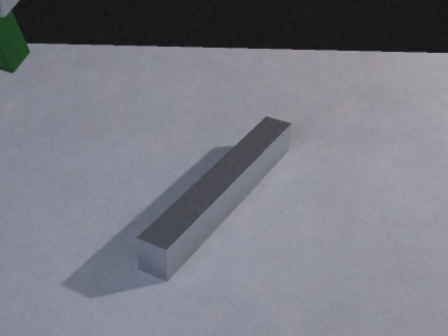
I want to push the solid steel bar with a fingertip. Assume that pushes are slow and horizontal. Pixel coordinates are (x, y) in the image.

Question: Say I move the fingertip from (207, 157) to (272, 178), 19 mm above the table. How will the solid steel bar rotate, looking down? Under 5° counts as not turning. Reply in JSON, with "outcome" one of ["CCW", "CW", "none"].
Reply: {"outcome": "CW"}
